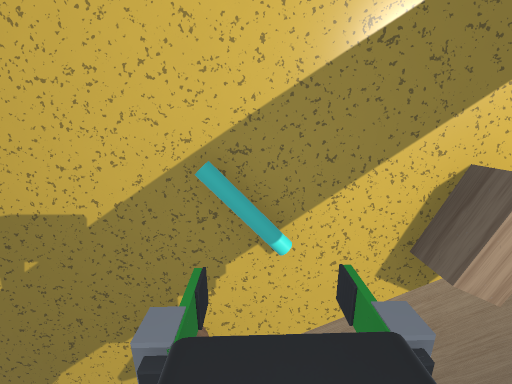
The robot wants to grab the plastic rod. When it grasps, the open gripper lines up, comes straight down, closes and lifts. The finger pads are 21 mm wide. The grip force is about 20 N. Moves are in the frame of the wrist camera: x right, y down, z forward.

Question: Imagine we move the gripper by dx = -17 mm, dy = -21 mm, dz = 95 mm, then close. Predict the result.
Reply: It's held firmly, and lifts cleanly.

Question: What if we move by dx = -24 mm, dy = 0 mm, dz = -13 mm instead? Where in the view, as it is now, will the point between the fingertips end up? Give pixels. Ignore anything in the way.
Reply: [223, 293]

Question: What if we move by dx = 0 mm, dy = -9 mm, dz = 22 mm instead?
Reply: [270, 255]

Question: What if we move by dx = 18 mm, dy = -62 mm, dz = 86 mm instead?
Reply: [286, 176]

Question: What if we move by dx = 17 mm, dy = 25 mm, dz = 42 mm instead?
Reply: [292, 295]

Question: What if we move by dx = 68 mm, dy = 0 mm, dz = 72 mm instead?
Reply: [349, 249]

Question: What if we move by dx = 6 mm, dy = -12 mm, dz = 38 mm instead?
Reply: [277, 244]
